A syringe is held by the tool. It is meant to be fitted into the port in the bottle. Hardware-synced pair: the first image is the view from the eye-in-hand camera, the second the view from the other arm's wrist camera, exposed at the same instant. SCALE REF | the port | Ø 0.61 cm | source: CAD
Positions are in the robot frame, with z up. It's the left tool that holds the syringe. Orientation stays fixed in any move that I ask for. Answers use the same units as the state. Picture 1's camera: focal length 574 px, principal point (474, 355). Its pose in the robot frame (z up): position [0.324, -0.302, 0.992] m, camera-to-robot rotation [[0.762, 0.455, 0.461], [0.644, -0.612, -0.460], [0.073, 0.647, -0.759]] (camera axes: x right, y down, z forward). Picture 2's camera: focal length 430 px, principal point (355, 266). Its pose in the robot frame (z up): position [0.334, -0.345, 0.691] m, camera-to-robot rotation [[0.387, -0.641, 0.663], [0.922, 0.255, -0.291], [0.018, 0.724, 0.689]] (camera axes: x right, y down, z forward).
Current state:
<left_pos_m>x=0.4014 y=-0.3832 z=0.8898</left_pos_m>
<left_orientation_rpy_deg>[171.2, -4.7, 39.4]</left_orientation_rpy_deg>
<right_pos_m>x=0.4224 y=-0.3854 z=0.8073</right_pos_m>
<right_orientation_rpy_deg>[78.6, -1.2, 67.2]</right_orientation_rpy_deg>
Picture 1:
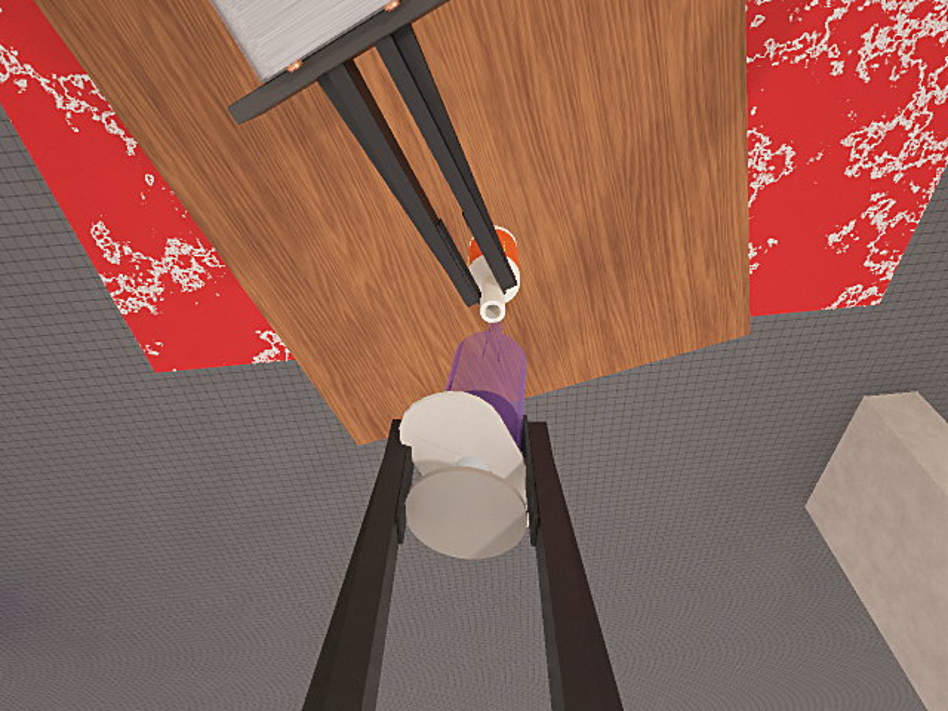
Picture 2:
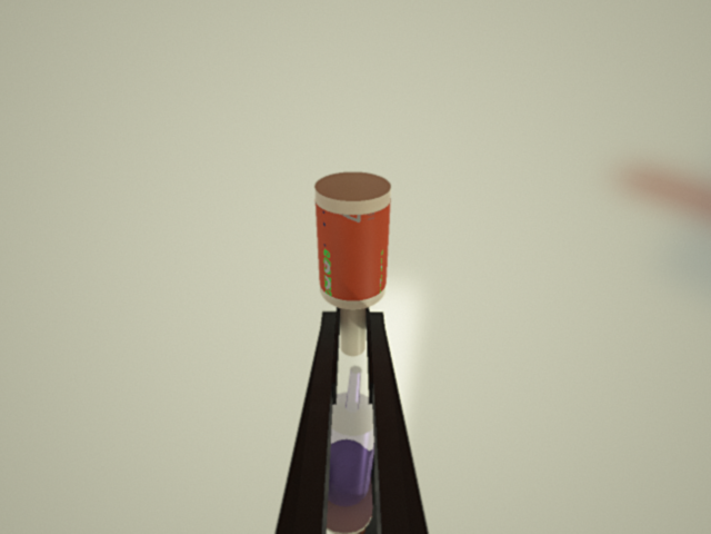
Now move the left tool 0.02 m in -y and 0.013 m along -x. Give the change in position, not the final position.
x=-0.0130 y=-0.0200 z=0.0000
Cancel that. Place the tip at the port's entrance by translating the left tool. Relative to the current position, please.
x=0.0015 y=-0.0016 z=-0.0115
